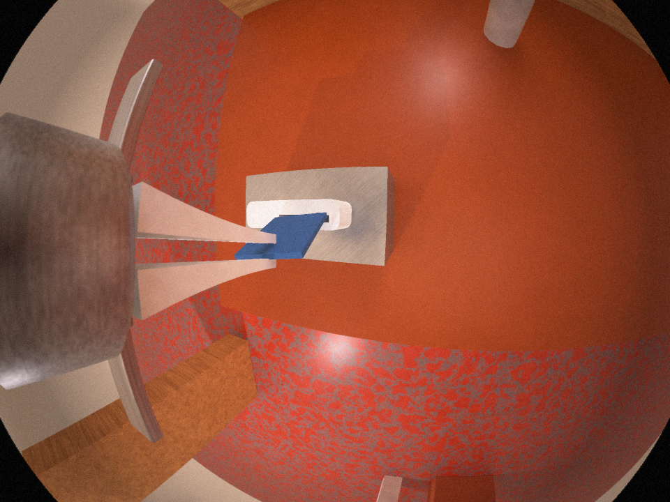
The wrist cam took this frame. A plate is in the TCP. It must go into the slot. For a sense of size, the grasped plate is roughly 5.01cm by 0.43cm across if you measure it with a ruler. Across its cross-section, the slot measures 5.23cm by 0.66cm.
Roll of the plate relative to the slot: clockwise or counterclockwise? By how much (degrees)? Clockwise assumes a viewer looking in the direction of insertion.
4° counterclockwise
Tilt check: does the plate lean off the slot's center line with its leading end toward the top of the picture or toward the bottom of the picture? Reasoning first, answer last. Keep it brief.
Leading end at [300, 216]
50 mm back along its center line: [279, 240]
If it were straight, that would be at [267, 217]
The difference has a component of 23.2 px toward the bottom of the picture
At about 1.39 px/mm, that's 23.2 / 1.39 = 16.7 mm
Its tail end leans asin(16.7 / 50) = 20° that way, so its leading end points toward the top of the picture
Answer: Up
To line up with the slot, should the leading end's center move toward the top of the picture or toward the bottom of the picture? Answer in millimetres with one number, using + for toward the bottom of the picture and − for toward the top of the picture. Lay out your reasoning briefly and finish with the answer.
Leading end at [300, 216], slot at [302, 218]
Gap along the axis ≈ 4.9 mm
Pushed straight in, it lands at [302, 216]
Its miss has a component of 1.6 px toward the top of the picture
Scale that way ≈ 1.08 px/mm
Offset = 1.6 / 1.08 = 1.5 mm
Answer: 1.5
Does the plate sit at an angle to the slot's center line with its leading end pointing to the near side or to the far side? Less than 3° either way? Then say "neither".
Far side
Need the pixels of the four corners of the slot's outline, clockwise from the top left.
[279, 214], [329, 215], [329, 222], [278, 221]
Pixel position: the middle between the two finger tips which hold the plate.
[274, 251]
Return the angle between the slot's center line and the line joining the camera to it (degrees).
27
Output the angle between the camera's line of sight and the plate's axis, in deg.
27
